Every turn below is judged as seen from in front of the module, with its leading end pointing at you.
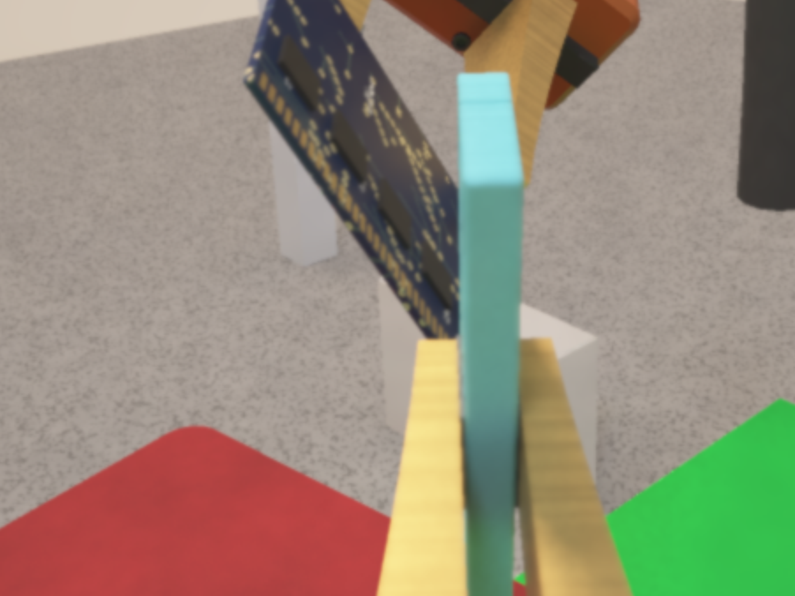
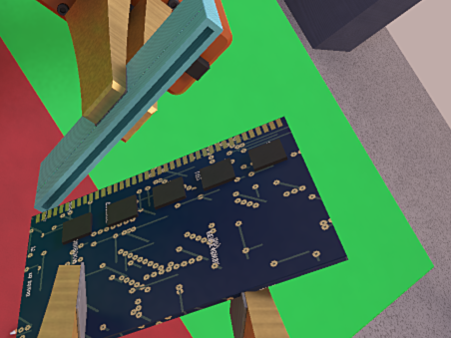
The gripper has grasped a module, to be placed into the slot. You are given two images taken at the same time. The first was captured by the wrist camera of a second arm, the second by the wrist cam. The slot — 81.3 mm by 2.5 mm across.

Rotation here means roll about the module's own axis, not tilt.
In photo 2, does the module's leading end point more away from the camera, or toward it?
Away

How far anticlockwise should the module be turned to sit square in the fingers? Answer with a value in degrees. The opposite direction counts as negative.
+25
